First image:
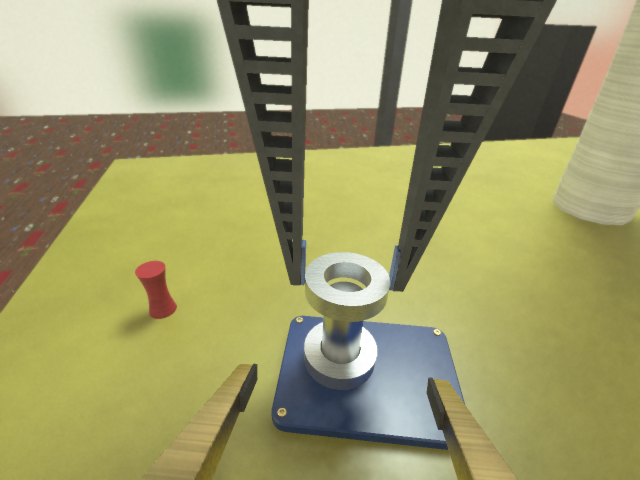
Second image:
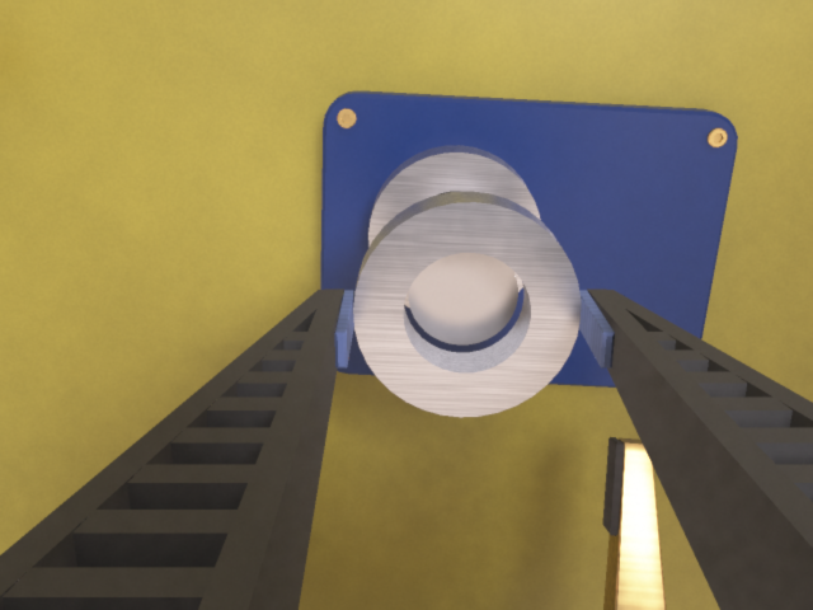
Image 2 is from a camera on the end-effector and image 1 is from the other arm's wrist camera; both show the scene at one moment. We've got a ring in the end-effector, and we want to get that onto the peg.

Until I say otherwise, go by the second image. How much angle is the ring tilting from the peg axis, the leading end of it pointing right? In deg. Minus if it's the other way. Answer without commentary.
-1

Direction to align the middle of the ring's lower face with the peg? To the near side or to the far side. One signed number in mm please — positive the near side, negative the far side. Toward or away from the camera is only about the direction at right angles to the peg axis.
0
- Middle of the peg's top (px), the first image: [345, 295]
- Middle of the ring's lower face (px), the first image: [345, 291]
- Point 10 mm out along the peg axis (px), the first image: [347, 279]
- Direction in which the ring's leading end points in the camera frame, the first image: [-0.04, 0.84, 0.53]
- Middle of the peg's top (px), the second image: [463, 294]
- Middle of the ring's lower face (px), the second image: [463, 296]
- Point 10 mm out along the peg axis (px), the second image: [465, 313]
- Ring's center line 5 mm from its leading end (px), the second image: [465, 305]
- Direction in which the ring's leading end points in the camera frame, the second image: [0.00, -0.32, 0.95]
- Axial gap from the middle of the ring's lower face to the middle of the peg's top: 2 mm
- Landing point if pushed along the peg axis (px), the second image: [463, 293]
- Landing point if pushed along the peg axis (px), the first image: [345, 295]
